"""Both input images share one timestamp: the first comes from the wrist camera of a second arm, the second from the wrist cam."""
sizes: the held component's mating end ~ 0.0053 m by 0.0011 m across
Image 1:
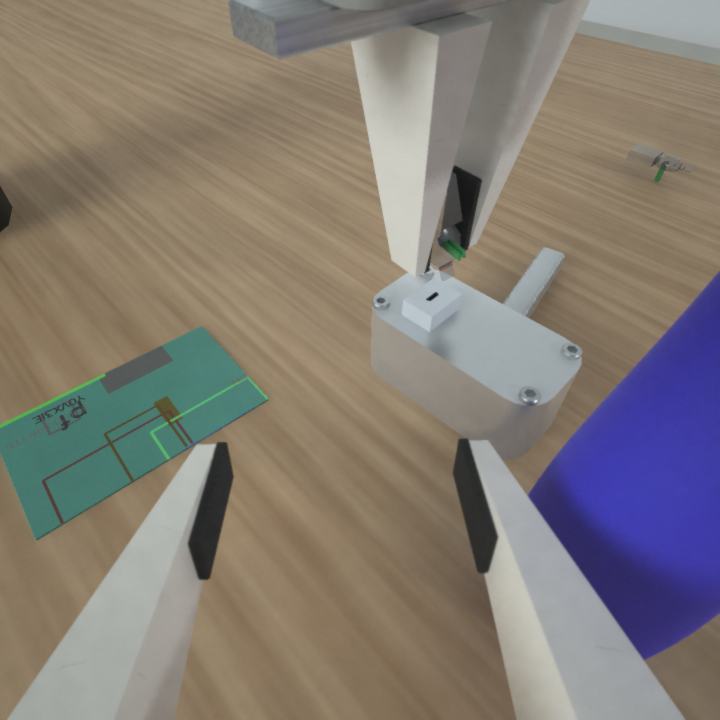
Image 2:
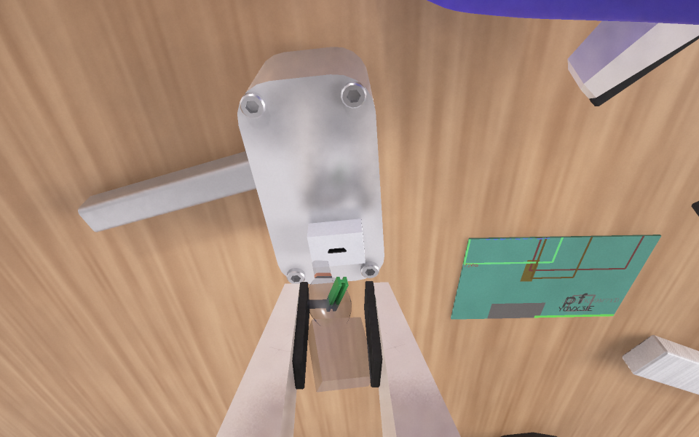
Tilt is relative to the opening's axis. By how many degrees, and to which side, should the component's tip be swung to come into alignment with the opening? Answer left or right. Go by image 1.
15.5 degrees, left

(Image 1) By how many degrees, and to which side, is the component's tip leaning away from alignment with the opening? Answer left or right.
15.5 degrees, right

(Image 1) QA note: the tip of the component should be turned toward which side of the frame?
Left

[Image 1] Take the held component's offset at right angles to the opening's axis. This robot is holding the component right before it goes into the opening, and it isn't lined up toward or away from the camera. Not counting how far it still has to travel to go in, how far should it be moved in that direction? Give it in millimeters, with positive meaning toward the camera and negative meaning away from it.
+2.7 mm

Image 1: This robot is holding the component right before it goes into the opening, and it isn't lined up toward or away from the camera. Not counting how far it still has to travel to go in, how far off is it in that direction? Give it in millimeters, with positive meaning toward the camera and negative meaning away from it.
-2.7 mm

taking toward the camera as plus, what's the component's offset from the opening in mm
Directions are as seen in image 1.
-2.7 mm

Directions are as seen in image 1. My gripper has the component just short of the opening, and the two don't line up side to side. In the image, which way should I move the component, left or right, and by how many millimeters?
Left, 4.4 mm

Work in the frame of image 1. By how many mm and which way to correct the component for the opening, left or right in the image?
4.4 mm left

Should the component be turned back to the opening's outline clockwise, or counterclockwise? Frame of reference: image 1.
counterclockwise

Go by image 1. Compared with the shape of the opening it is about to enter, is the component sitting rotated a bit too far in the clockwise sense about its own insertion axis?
Yes

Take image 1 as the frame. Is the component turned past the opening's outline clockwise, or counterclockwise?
clockwise
